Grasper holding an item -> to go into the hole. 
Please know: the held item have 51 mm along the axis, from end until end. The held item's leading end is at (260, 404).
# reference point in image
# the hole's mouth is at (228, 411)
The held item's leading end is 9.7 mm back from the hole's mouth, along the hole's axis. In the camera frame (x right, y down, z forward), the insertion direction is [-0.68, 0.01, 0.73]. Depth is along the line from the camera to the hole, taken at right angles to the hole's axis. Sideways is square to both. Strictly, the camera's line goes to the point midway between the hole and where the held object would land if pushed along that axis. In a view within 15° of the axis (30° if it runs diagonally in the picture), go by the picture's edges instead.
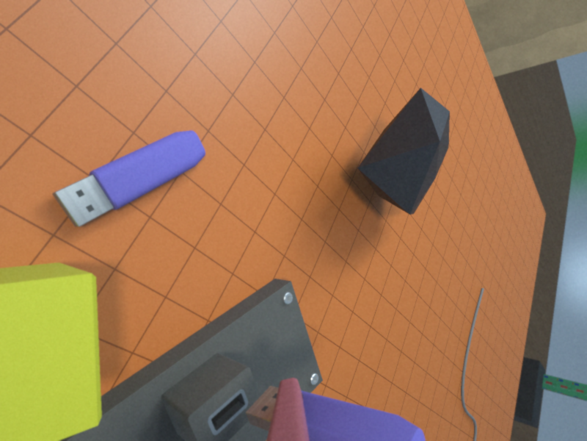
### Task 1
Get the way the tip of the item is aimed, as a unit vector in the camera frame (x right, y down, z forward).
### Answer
[-0.73, 0.13, 0.68]
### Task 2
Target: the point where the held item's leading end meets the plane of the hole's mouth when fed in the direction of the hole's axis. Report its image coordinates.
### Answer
(242, 393)
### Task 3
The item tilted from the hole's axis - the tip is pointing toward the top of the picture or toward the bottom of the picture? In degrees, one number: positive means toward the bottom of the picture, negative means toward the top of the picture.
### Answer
8
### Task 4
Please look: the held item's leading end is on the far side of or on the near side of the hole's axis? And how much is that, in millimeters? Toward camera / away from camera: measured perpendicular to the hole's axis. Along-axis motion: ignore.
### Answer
far side, 1.7 mm
